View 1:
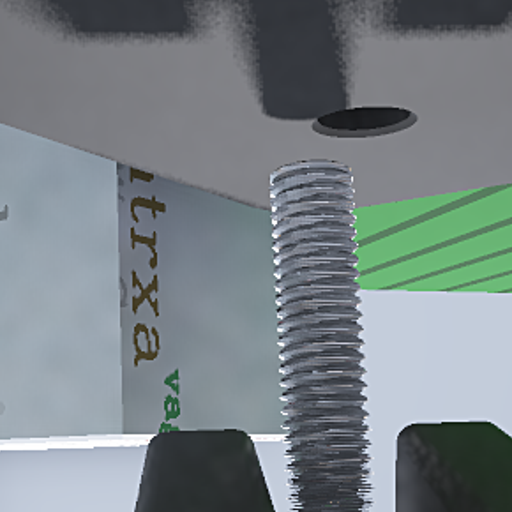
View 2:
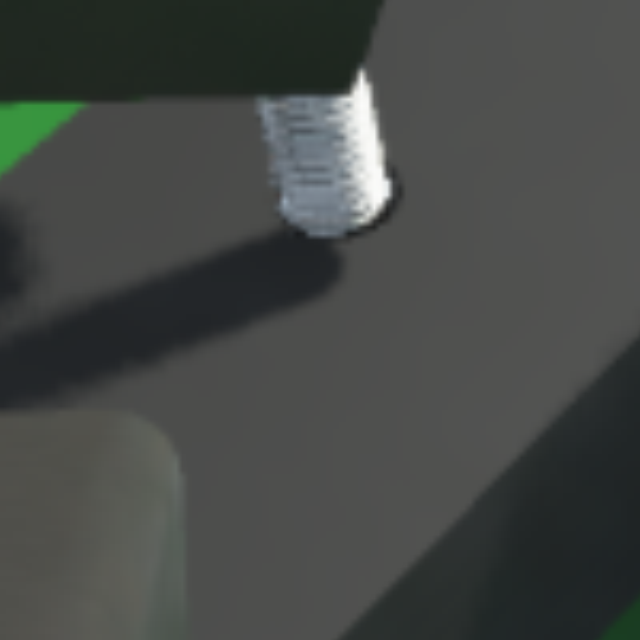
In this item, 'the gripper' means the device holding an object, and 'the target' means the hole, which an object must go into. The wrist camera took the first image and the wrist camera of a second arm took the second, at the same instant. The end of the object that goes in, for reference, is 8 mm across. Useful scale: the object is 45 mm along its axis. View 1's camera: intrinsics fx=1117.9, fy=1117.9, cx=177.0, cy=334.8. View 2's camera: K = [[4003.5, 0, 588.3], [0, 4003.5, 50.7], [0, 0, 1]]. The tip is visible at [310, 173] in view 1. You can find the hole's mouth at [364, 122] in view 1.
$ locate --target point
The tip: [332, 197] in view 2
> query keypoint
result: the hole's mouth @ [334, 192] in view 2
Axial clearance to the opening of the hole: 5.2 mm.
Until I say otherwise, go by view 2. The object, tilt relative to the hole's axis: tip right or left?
Right

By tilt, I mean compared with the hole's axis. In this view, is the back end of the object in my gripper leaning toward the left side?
Yes

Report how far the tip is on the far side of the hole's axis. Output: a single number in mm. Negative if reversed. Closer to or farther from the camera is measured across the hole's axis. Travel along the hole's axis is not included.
-6

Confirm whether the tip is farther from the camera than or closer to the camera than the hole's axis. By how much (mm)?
Closer, 6 mm
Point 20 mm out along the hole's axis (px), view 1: [374, 331]
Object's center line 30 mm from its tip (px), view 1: [330, 497]
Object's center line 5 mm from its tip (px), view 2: [323, 148]
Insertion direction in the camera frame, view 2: [0.01, 0.74, 0.68]
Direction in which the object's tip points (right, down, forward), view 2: [0.10, 0.72, 0.69]
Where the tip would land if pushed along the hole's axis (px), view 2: [336, 247]
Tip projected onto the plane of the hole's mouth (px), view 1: [308, 119]

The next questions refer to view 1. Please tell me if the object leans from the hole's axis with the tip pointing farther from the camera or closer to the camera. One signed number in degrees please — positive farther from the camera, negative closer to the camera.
5

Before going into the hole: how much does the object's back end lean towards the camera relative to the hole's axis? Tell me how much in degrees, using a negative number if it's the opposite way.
5

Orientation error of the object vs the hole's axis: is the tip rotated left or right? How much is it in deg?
Left, 1°

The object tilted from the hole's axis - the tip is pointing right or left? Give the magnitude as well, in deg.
Left, 1°

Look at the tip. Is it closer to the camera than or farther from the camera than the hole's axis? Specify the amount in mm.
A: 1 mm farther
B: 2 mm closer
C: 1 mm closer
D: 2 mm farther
B

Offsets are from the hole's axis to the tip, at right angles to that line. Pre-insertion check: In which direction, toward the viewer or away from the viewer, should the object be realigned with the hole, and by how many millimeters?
Away from the viewer, 2 mm
